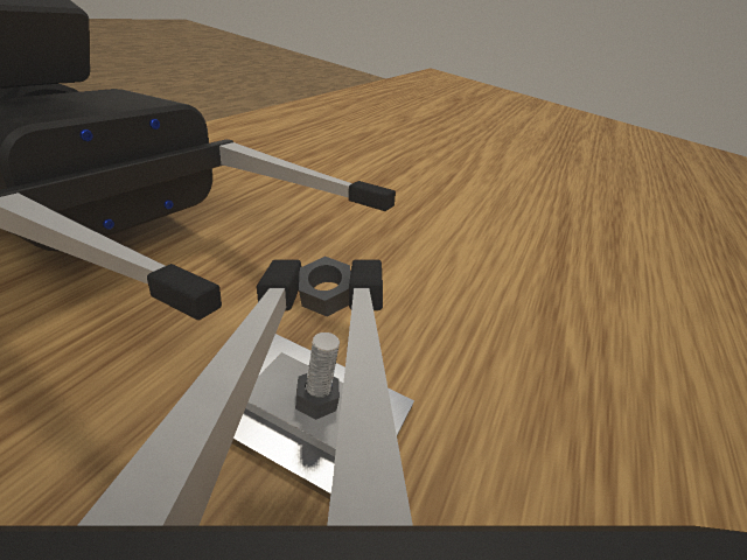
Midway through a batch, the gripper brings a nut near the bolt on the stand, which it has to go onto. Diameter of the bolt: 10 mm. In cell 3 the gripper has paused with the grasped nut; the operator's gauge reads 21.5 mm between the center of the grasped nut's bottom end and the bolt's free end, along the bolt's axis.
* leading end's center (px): (327,294)
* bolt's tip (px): (326,340)
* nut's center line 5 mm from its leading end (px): (325,284)
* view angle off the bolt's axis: 47°
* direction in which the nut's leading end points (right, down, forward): [0.00, 0.65, 0.76]
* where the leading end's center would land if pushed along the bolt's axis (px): (319,342)
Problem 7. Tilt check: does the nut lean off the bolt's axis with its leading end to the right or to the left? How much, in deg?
right, 10°
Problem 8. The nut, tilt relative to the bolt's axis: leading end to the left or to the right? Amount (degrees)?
right, 10°
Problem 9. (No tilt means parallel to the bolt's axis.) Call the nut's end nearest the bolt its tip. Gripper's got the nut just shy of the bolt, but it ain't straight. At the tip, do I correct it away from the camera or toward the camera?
Toward
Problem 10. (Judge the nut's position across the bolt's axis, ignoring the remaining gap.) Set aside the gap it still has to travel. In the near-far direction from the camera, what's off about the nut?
It's too near the camera.
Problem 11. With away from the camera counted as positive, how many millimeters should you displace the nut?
1.4 mm
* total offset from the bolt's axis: 2.7 mm
